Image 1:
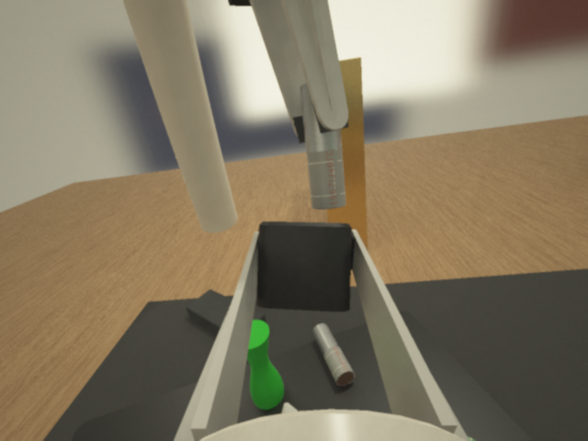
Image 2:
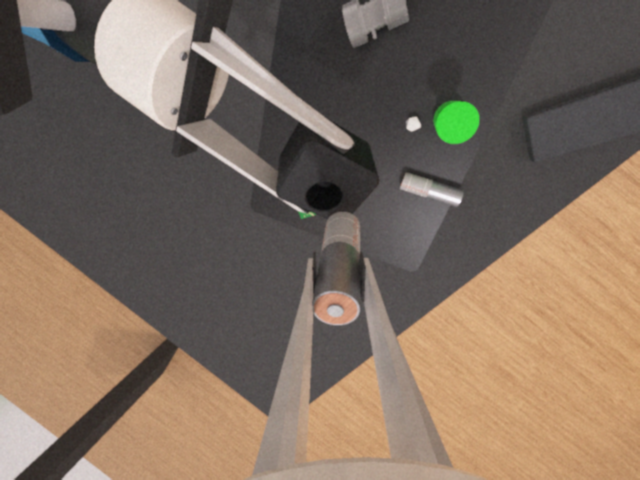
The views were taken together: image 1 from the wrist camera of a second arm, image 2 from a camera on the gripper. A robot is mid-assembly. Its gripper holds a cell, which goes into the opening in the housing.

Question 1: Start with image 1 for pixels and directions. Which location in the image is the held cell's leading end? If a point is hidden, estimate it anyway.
(328, 206)

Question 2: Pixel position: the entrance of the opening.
(318, 223)

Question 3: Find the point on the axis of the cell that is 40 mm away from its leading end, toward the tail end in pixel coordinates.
(323, 139)

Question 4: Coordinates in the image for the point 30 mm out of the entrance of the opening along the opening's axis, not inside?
(319, 170)

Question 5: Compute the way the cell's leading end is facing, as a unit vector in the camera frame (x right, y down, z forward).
[0.11, 0.98, 0.19]

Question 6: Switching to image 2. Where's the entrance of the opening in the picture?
(324, 197)

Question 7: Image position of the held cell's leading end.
(342, 226)

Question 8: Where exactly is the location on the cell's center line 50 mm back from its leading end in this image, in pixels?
(338, 278)

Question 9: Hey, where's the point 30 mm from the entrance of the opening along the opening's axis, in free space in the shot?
(326, 232)

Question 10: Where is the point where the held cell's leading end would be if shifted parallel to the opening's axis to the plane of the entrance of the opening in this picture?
(341, 214)

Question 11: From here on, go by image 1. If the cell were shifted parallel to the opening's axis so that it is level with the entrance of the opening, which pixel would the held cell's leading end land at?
(328, 224)

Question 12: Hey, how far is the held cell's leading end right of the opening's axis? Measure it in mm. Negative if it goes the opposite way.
5.8

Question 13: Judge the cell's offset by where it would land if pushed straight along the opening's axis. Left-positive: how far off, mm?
-5.8 mm

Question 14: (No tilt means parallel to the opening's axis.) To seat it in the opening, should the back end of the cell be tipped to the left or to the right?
right

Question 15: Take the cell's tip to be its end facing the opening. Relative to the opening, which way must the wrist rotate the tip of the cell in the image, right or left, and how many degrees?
Left, 6 degrees

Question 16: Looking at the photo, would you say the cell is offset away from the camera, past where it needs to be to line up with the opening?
Yes

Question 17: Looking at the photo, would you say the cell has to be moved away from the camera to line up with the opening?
No

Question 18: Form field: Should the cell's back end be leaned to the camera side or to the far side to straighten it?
The back end should be leaned 14° to the far side.

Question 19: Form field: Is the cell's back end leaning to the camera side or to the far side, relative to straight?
The back end leans 14° to the camera side.

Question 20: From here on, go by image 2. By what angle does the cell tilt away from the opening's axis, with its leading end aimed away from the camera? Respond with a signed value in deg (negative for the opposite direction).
14

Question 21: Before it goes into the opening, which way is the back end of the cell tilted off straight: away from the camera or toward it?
The back end is tilted 14° toward the camera.

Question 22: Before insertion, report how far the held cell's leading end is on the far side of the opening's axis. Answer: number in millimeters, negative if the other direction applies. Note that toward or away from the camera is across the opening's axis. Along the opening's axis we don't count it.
15.2
